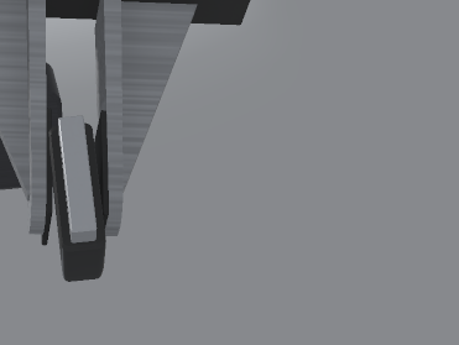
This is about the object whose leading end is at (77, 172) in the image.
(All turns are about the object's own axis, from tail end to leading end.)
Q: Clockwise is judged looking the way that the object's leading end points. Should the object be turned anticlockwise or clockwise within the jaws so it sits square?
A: Anticlockwise
